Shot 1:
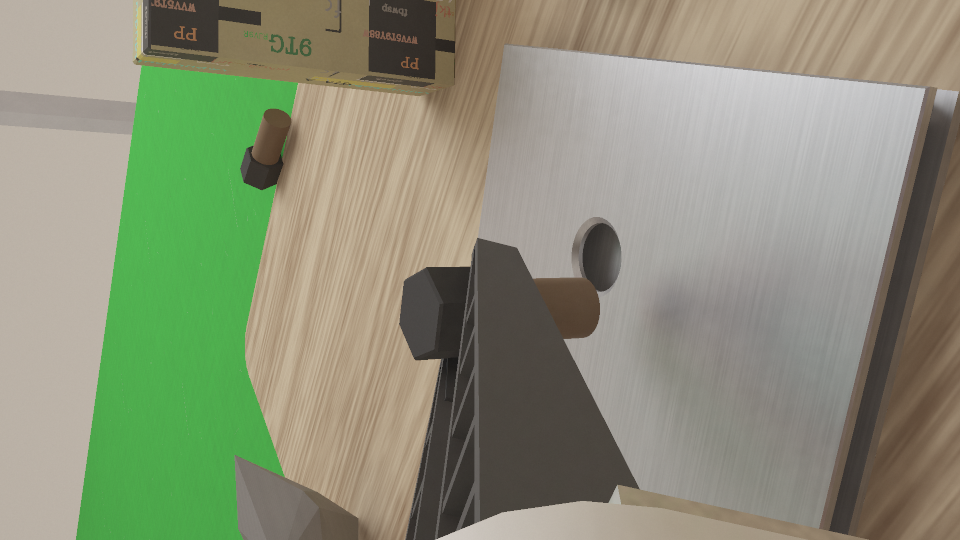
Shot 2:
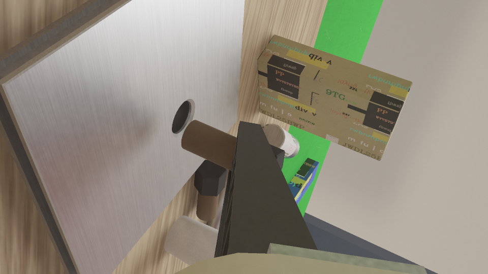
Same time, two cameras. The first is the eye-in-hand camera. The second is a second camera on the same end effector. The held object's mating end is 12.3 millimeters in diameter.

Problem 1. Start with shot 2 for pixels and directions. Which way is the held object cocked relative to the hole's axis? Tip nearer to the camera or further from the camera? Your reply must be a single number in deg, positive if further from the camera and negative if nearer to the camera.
1

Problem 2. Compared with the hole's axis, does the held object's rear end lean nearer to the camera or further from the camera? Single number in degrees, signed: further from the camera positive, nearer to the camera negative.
-1

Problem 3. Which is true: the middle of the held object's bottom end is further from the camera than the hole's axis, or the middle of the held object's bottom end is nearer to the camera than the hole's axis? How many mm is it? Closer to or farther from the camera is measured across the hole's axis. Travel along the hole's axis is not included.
nearer, 13.7 mm

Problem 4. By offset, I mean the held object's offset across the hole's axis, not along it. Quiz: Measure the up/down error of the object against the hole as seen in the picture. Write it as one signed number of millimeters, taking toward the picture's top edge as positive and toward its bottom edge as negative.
-5.0 mm

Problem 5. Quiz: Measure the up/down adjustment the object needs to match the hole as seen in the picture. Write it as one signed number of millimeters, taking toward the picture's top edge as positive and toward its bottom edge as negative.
+5.0 mm
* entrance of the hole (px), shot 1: (595, 257)
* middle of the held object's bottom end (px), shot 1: (581, 307)
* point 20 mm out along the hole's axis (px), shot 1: (519, 256)
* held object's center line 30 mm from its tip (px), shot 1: (452, 313)
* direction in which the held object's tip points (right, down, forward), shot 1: [0.86, -0.01, 0.52]
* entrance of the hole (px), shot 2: (183, 118)
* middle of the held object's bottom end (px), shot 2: (190, 134)
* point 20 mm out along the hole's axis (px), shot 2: (224, 136)
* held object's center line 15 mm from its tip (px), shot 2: (223, 149)
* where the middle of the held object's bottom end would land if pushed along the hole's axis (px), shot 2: (165, 123)
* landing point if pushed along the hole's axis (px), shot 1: (625, 306)

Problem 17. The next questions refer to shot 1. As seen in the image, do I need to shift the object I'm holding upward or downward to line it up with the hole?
upward

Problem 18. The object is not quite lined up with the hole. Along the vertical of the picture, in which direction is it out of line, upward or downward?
Downward
